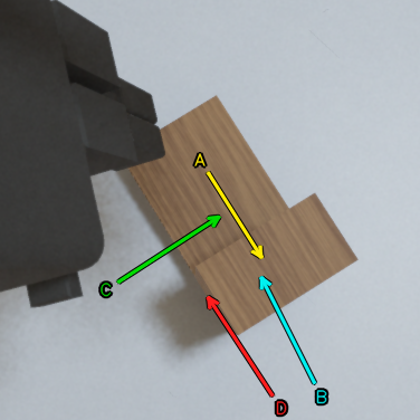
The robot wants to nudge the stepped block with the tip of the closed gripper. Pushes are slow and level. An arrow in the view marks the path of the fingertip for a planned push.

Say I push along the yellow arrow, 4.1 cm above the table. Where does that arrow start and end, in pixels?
From (208, 173) to (261, 256)

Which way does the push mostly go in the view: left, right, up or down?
down

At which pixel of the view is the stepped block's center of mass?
(247, 242)

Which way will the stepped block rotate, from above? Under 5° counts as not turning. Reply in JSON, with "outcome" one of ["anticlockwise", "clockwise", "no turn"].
{"outcome": "no turn"}
